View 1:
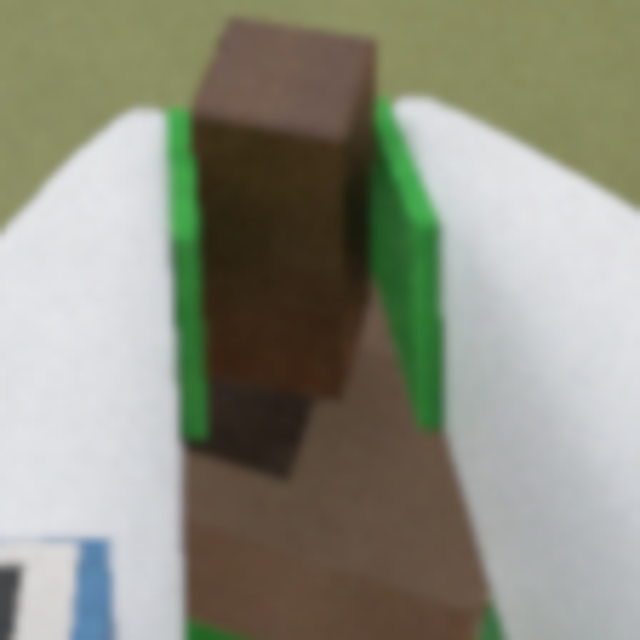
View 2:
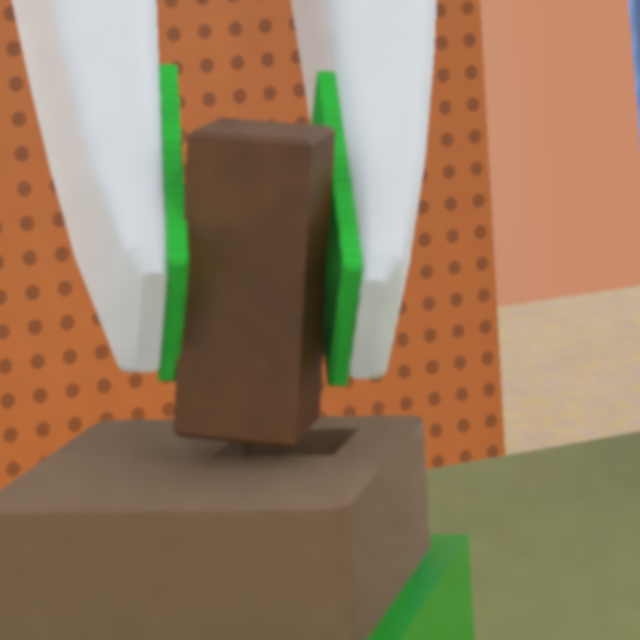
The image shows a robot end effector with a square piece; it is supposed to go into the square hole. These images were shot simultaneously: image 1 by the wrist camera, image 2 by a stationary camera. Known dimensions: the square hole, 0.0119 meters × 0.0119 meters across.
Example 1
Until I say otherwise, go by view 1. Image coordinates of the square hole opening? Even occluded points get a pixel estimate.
(237, 403)

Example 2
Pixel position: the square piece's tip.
(287, 338)

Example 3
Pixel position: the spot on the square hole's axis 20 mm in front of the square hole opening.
(262, 236)

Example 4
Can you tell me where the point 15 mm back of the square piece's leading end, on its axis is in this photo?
(285, 206)

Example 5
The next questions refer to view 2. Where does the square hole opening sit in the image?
(287, 442)

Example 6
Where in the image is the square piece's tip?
(247, 429)

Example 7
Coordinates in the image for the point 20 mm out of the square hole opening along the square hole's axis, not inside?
(273, 237)

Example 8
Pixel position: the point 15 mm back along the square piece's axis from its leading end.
(255, 274)

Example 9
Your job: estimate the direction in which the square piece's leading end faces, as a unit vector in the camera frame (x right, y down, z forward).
[-0.05, 0.99, 0.16]

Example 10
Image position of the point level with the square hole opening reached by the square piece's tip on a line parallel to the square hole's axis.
(249, 456)

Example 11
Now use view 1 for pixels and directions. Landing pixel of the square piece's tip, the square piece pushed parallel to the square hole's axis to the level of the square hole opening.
(283, 358)

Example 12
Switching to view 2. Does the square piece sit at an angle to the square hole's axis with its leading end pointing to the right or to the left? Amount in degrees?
Left, 7°

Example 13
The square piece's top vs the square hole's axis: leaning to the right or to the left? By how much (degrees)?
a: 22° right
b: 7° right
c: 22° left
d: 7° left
b

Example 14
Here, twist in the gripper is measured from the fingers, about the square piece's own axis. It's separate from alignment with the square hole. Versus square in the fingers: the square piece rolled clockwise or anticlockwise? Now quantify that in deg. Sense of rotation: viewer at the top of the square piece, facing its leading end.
Clockwise, 18°

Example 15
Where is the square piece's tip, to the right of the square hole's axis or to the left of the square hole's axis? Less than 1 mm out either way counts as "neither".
Left

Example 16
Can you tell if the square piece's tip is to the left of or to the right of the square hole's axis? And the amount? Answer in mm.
Left, 4 mm

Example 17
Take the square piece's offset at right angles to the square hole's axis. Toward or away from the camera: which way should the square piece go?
Away from the camera

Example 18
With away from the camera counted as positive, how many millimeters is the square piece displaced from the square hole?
-5 mm
